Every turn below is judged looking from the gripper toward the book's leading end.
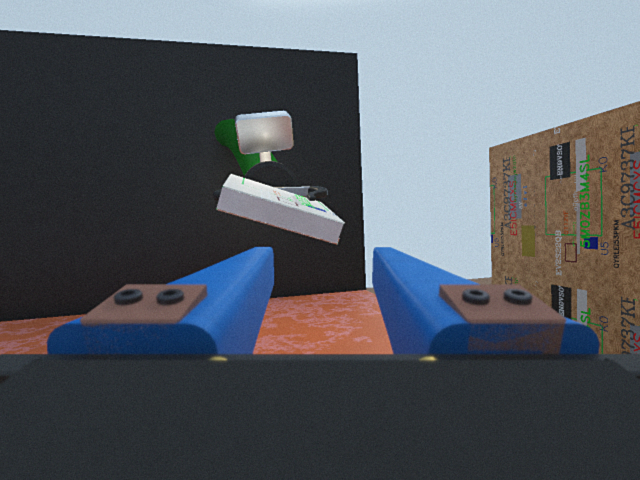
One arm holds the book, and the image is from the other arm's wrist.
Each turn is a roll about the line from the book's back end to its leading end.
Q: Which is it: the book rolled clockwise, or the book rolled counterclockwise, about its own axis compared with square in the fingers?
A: counterclockwise
